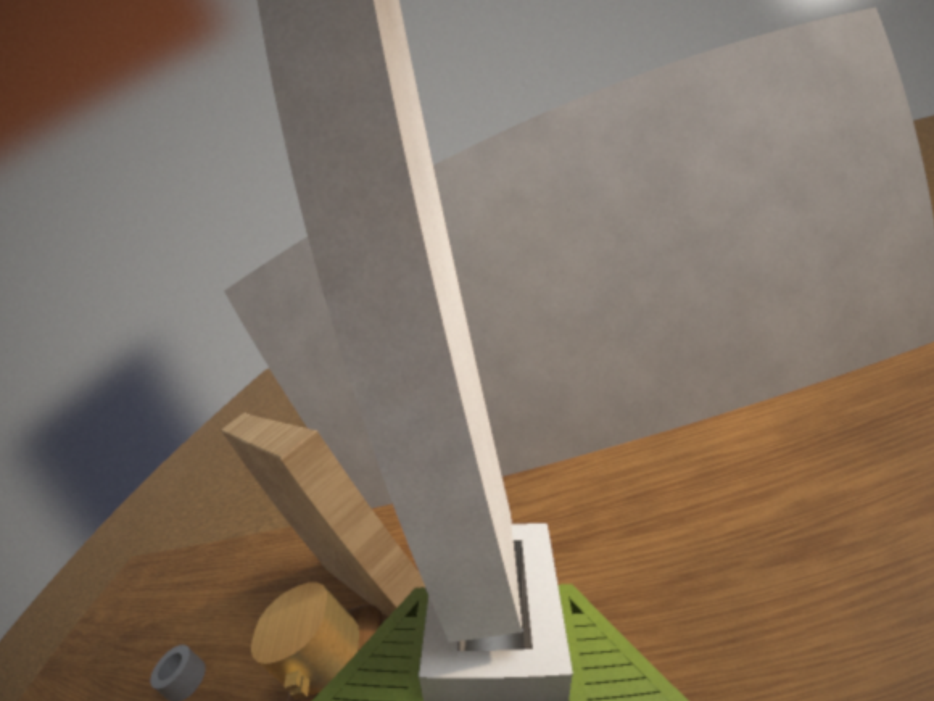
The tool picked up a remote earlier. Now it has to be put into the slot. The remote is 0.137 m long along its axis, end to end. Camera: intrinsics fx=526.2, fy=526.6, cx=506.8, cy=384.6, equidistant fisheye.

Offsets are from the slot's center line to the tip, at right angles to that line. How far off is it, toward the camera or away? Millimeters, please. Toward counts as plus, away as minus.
+1.9 mm
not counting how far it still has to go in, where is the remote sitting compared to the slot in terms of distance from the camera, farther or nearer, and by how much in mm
nearer, 1.9 mm
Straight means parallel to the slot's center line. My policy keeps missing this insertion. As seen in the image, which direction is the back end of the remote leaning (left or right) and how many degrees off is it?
Left, 10.5 degrees
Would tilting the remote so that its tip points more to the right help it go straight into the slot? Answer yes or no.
no
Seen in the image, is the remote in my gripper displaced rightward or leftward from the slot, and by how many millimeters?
Leftward, 1.8 mm
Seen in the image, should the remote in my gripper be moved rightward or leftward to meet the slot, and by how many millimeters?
Rightward, 1.8 mm
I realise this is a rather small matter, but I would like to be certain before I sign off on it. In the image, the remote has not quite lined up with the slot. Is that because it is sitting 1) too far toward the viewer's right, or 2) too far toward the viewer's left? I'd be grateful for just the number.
2
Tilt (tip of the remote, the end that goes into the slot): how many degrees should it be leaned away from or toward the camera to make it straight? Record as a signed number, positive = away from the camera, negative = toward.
-4.1°
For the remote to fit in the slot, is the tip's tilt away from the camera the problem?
Yes
